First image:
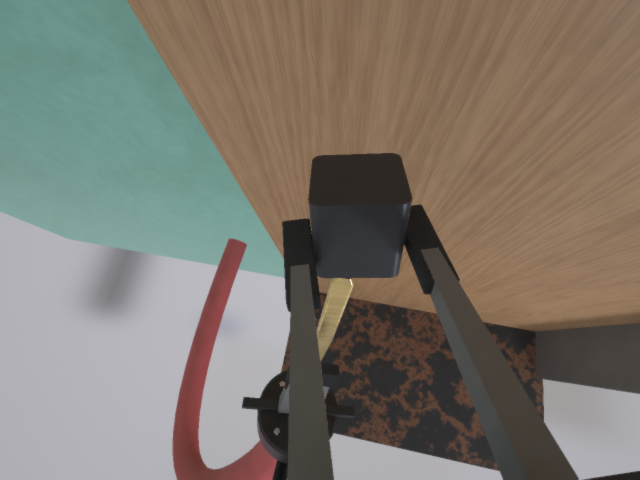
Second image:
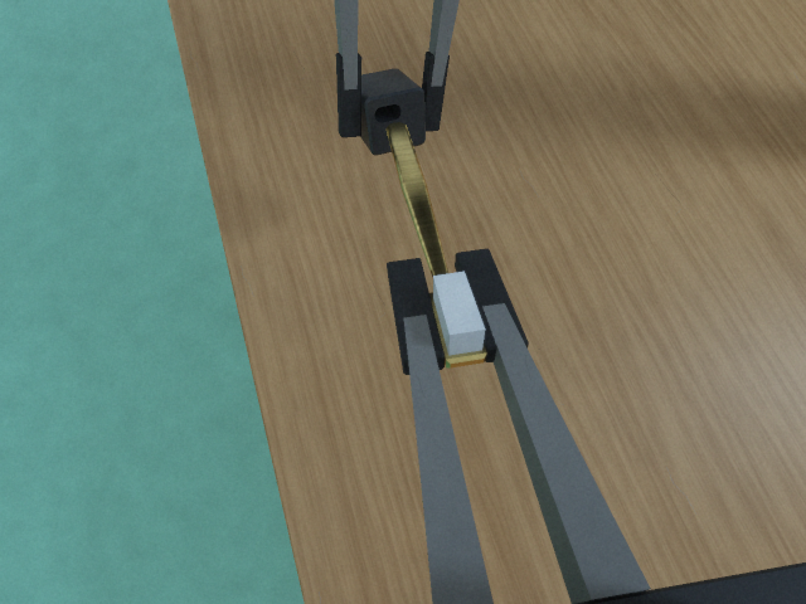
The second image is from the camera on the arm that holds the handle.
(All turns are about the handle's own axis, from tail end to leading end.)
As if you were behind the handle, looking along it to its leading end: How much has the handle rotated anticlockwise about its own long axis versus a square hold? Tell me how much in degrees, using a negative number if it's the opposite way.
0
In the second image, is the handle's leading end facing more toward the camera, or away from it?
Away
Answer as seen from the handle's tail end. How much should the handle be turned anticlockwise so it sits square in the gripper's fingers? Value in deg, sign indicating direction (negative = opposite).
0
